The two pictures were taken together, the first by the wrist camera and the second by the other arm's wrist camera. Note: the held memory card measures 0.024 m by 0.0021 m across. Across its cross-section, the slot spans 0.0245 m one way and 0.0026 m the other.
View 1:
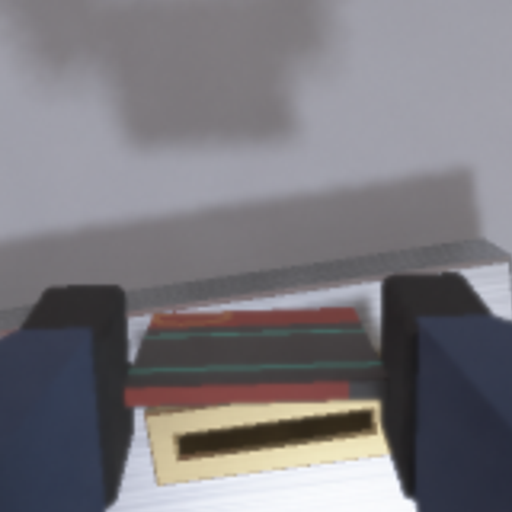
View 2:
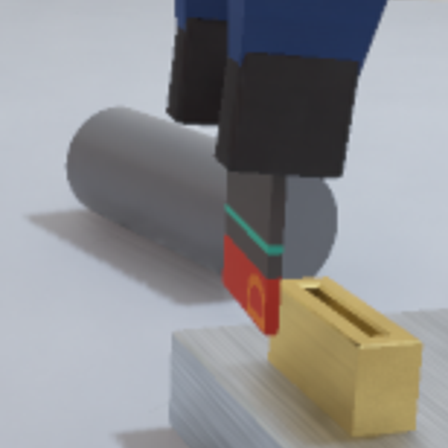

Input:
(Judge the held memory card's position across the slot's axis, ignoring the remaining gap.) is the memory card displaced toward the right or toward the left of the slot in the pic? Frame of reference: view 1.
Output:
toward the left
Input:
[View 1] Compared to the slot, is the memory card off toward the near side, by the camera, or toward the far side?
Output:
Toward the near side, 15.3 mm.
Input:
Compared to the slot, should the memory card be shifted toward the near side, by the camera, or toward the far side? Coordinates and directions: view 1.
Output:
Toward the far side, 15.3 mm.
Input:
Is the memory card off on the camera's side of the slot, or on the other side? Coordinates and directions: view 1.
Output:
the camera's side
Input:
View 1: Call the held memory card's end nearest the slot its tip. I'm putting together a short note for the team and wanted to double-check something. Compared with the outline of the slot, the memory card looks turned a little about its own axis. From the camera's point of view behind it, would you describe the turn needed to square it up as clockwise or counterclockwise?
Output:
Counterclockwise
